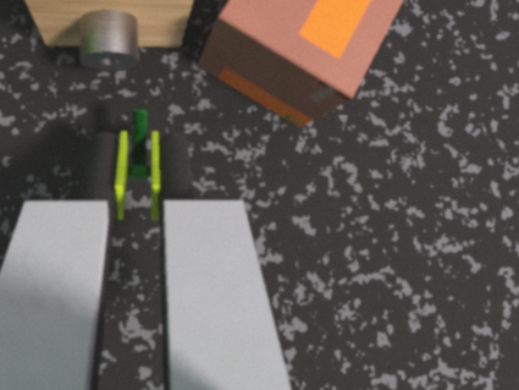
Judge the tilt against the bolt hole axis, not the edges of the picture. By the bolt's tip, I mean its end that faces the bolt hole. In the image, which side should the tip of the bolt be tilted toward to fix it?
Left
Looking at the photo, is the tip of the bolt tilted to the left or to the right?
To the right.
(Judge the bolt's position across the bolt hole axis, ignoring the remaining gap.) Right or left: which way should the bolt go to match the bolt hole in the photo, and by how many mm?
Left, 10.0 mm
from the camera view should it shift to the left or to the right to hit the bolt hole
to the left
